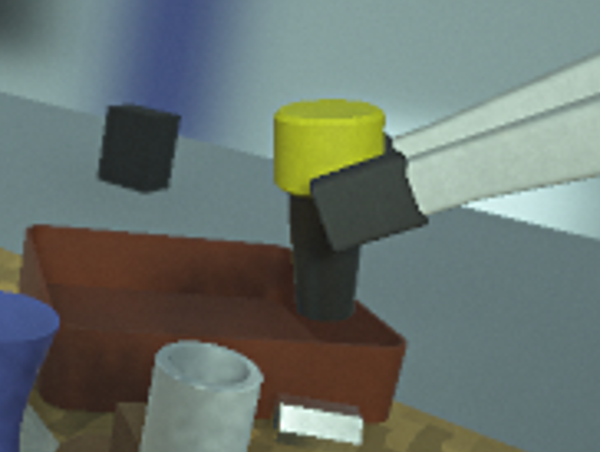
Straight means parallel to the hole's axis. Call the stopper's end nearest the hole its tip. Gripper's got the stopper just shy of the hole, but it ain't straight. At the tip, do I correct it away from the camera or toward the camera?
Toward
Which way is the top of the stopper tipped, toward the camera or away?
toward
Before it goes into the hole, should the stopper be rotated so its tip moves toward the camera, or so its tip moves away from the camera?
It should be rotated so its tip moves toward the camera.
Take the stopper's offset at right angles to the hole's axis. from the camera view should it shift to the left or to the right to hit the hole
to the left
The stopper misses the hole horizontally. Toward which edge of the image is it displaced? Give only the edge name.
right
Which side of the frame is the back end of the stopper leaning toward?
Left
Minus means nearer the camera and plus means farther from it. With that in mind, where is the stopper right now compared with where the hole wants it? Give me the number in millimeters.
+22.9 mm
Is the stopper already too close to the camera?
No
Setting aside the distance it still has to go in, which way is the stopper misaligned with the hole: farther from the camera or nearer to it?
Farther
